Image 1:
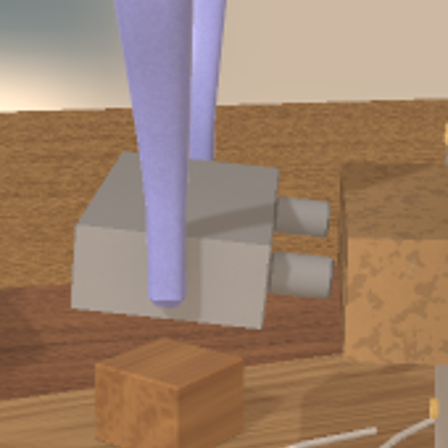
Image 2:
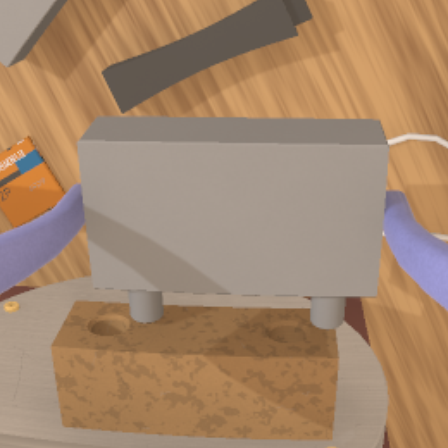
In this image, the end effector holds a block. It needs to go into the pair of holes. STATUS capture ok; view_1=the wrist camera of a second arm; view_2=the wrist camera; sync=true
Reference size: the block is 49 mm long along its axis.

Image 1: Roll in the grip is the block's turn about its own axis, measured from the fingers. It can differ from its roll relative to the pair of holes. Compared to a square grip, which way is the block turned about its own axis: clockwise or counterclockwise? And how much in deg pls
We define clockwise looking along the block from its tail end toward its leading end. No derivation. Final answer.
0 deg
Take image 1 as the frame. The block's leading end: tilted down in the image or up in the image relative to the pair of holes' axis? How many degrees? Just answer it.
Down, 5 deg
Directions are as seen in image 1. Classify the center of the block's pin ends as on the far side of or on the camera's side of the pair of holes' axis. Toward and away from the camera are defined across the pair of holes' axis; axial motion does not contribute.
Far side
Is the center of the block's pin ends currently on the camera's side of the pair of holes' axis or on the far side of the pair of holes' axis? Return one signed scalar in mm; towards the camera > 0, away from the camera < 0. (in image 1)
-9.6
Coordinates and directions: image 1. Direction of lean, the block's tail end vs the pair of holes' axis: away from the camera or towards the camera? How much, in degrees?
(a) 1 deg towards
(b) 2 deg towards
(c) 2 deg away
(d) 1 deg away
b
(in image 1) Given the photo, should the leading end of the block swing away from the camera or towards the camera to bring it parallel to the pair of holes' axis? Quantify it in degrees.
Towards, 2 deg
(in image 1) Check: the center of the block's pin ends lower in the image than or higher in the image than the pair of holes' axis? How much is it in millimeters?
Higher, 0.8 mm
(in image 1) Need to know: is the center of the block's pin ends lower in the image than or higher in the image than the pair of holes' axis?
Higher
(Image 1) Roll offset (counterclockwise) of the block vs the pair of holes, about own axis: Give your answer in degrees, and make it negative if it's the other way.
-1
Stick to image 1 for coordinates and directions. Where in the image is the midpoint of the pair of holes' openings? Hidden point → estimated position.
(342, 251)
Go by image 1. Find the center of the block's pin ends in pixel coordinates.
(330, 247)
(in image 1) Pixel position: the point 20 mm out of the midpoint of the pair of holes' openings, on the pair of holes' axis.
(244, 249)
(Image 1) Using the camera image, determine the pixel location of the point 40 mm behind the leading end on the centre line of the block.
(142, 226)
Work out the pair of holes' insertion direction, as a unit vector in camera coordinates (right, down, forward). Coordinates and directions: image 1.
[1.00, 0.02, -0.03]
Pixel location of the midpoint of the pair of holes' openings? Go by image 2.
(197, 329)
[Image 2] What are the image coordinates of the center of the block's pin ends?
(236, 319)
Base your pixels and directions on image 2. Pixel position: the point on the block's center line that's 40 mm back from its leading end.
(234, 169)
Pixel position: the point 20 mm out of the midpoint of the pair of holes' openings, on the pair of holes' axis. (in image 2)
(195, 255)
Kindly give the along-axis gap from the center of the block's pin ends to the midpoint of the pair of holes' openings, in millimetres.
2.2 mm
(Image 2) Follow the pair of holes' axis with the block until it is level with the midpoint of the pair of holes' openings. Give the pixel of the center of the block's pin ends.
(236, 326)
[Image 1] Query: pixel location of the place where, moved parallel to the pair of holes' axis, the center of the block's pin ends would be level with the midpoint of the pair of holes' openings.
(341, 247)
